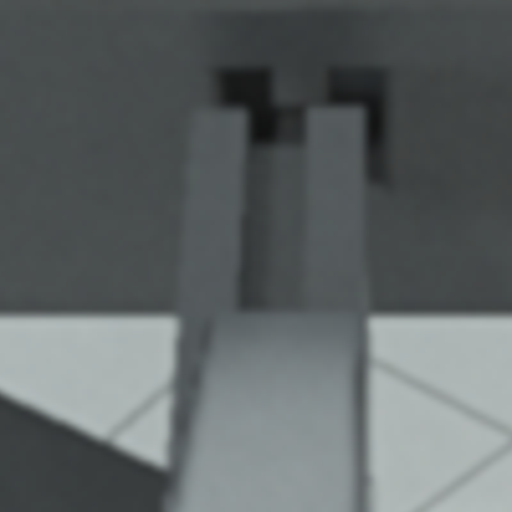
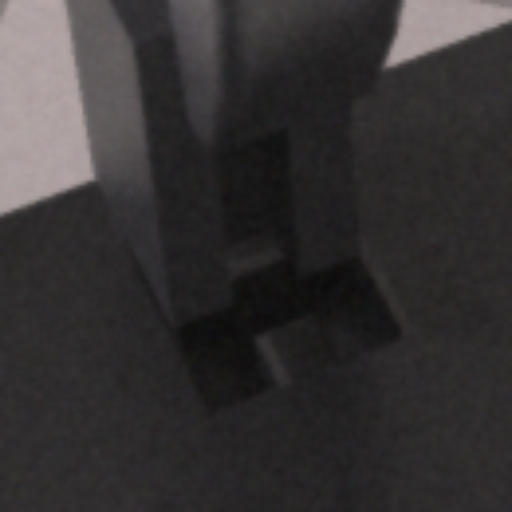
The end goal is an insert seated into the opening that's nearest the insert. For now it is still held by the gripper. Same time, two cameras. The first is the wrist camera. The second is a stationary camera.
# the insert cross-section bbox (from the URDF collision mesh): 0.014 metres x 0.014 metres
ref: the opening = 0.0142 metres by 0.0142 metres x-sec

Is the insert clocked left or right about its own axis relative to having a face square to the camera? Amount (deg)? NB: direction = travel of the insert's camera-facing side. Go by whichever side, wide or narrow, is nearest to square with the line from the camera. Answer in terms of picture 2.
Right, 18°
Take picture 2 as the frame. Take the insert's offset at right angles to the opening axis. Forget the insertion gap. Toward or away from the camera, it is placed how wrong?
Too far away from the camera
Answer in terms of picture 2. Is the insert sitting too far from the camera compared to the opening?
Yes
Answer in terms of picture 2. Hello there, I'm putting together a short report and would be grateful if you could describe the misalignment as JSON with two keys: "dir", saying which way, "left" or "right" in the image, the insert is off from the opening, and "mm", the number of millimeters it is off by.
{"dir": "left", "mm": 2.2}
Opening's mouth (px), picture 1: (302, 133)
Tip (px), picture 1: (281, 166)
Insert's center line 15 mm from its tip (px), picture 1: (278, 308)
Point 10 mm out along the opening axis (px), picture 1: (299, 216)
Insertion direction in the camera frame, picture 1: [0.01, -0.63, 0.78]
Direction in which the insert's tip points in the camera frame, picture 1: [-0.01, -0.67, 0.75]
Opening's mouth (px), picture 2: (270, 291)
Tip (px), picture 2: (226, 213)
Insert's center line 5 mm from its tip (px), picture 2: (221, 174)
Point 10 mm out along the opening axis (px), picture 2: (257, 209)
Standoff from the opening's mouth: 6.8 mm
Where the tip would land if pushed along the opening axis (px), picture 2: (235, 269)
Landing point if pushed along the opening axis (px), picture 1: (284, 110)
